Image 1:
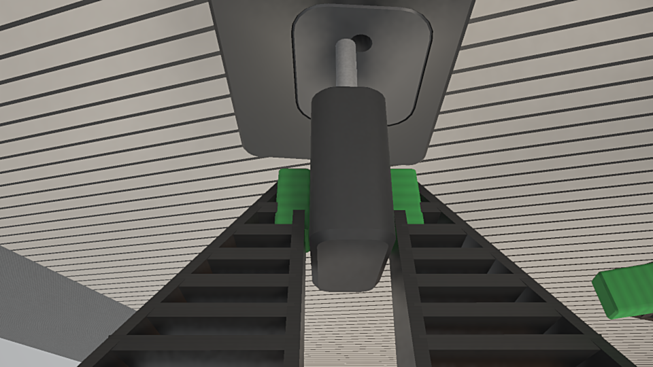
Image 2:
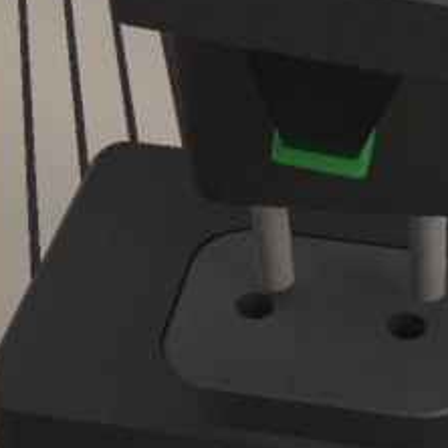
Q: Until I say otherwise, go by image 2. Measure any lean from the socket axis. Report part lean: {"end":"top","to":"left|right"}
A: {"end":"top","to":"left"}
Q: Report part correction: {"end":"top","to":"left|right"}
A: {"end":"top","to":"right"}
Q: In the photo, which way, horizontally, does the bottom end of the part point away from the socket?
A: Right
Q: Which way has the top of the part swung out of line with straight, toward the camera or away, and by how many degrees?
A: Toward the camera, 3°
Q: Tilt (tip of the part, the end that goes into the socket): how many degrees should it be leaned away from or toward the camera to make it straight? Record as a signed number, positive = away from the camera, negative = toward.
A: -3°
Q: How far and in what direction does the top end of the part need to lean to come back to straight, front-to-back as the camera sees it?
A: 3° away from the camera
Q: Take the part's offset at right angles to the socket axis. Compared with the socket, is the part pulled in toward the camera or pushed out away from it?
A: Pushed out
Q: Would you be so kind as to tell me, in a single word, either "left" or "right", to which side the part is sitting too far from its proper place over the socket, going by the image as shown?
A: right
